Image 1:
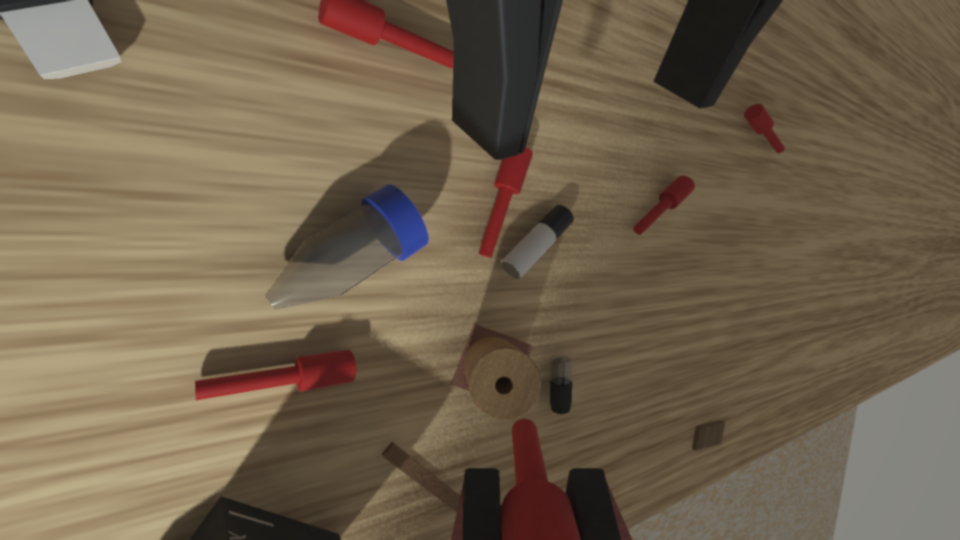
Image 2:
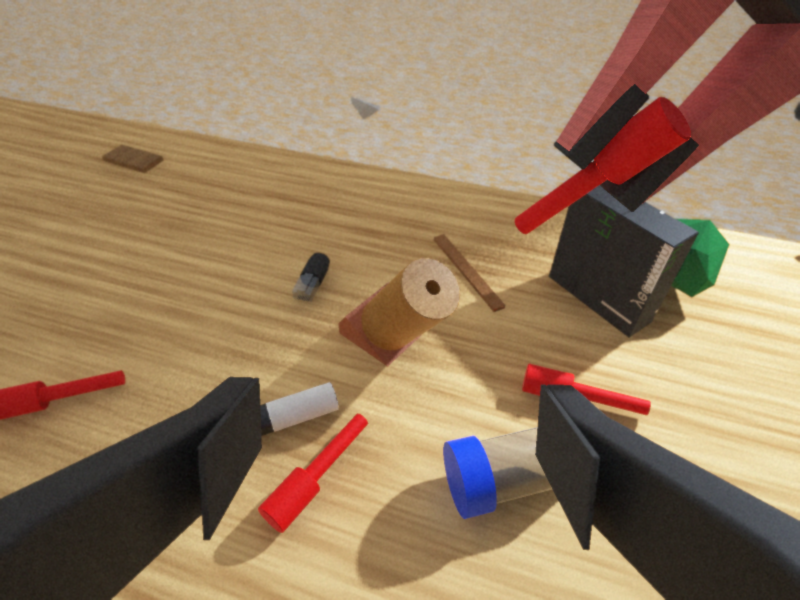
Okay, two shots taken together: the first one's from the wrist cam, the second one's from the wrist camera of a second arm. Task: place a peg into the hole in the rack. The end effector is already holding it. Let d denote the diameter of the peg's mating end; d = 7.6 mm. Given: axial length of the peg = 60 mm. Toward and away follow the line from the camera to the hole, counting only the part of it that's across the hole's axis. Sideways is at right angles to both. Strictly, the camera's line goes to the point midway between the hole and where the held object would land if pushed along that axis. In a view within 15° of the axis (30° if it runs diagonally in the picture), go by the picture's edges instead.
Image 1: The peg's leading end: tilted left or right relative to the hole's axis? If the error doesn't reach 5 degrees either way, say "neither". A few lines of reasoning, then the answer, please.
Leading end at (524, 431)
30 mm back along its center line: (533, 491)
If it were straight, that would be at (548, 471)
The difference has a component of 14.9 px left
At about 4.39 px/mm, that's 14.9 / 4.39 = 3.4 mm
Its tail end leans asin(3.4 / 30) = 7° that way, so its leading end points right
So: Right
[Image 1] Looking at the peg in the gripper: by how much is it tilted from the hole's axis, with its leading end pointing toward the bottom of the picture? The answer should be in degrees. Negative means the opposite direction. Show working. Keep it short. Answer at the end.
Leading end at (524, 431)
30 mm back along its center line: (533, 491)
If it were straight, that would be at (548, 471)
The difference has a component of 20.6 px toward the bottom of the picture
At about 4.56 px/mm, that's 20.6 / 4.56 = 4.5 mm
Its tail end leans asin(4.5 / 30) = 9° that way, so its leading end points toward the top of the picture
So: -9
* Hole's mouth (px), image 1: (504, 385)
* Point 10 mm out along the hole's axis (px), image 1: (507, 390)
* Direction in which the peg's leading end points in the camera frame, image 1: [0.03, -0.10, 0.99]
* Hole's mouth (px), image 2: (433, 287)
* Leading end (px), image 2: (522, 225)
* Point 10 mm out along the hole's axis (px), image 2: (443, 279)
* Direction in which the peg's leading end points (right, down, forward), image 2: [-0.55, 0.40, 0.73]
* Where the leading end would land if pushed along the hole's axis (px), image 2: (438, 290)
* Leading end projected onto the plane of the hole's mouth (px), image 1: (497, 385)
